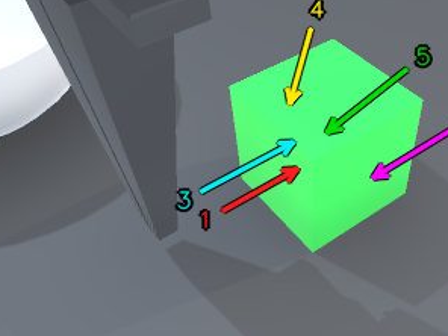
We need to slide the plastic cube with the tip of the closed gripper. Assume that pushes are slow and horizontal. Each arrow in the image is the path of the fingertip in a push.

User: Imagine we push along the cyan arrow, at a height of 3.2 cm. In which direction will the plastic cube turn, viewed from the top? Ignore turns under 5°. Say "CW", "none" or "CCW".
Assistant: none
